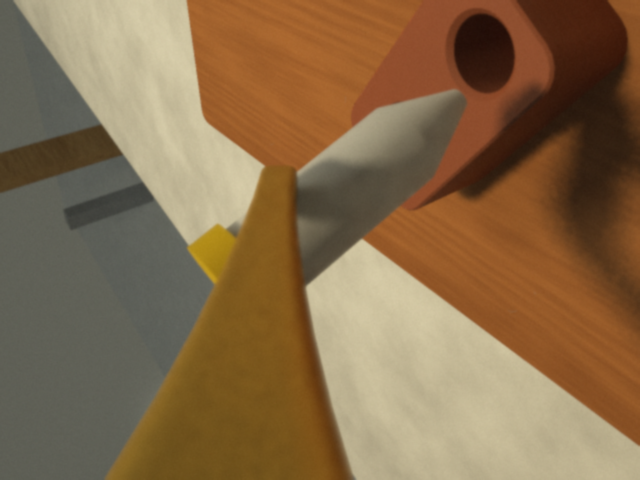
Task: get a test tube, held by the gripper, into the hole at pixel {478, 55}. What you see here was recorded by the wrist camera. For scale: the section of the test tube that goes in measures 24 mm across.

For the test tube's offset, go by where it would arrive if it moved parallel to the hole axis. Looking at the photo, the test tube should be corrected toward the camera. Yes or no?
No

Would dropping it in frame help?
No

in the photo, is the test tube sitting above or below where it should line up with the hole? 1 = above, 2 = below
2

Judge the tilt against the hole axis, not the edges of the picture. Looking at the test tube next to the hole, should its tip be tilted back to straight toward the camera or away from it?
Its tip should be tilted back away from the camera.

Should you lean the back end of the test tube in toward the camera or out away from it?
toward

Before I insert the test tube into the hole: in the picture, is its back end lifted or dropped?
Dropped
